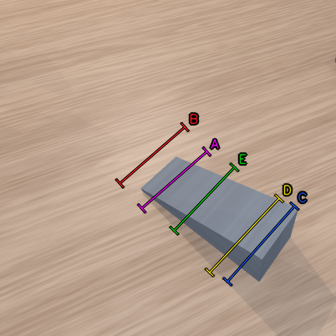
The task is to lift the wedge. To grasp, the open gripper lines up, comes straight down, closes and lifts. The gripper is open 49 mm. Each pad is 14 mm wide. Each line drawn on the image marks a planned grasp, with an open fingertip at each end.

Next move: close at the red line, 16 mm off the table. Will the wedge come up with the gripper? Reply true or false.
false
